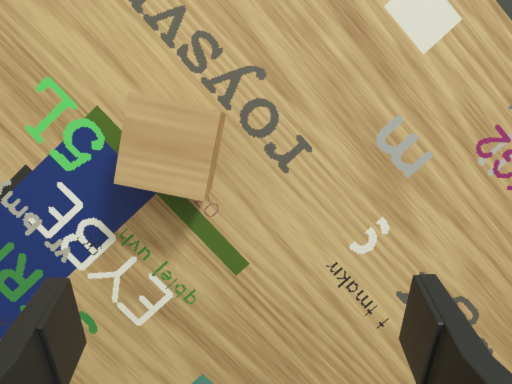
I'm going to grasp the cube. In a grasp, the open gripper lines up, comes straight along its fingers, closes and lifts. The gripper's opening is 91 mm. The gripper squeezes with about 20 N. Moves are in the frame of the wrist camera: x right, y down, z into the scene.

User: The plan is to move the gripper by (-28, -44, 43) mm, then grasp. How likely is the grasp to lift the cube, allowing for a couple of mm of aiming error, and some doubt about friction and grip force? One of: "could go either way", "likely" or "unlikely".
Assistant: likely

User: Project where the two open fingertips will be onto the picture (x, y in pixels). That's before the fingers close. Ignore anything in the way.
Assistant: (51, 162) and (292, 161)

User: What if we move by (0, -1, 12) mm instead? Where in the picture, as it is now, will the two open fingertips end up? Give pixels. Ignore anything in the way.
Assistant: (95, 297) and (391, 295)
